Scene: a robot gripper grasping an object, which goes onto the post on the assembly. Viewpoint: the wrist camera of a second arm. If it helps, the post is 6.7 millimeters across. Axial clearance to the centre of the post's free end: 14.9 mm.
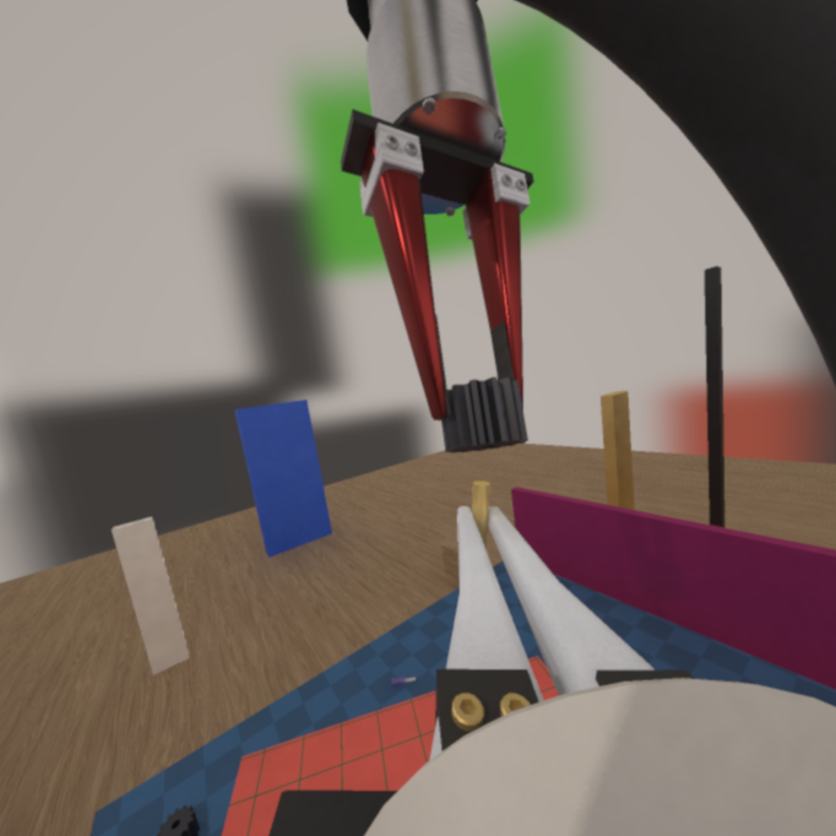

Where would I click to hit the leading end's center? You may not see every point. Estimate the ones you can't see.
(485, 447)
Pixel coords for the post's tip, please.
(481, 483)
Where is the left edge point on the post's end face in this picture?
(473, 482)
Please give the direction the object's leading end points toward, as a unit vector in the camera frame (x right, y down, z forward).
[0.12, 0.98, -0.15]
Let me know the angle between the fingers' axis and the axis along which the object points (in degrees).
0°
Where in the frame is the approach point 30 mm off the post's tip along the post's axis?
(484, 409)
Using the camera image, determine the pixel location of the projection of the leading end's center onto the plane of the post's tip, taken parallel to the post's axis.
(484, 483)
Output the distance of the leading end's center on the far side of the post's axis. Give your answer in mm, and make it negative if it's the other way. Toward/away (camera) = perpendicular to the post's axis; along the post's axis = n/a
0.7
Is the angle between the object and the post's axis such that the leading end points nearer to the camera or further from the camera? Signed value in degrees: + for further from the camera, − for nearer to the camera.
-16
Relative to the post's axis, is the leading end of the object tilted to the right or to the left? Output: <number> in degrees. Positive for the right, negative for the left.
11
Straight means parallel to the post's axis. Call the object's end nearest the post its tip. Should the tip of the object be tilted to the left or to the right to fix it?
The tip should be tilted to the left.
